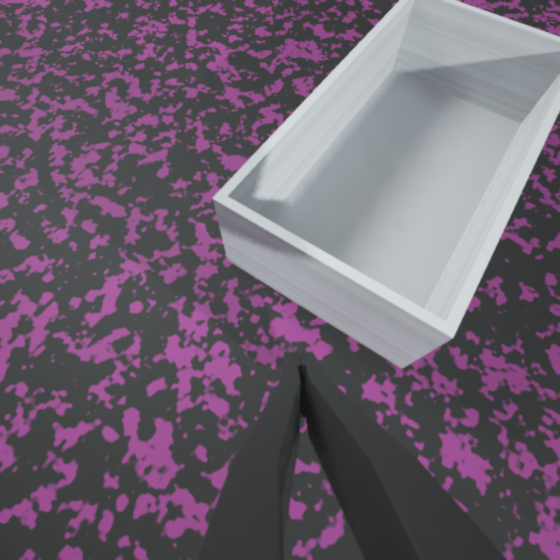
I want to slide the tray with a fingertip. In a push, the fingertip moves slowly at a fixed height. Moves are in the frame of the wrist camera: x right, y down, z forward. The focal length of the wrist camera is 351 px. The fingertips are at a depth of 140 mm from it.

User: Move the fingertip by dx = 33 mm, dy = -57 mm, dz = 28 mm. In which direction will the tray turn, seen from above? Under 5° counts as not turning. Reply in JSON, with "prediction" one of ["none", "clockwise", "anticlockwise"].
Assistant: {"prediction": "none"}
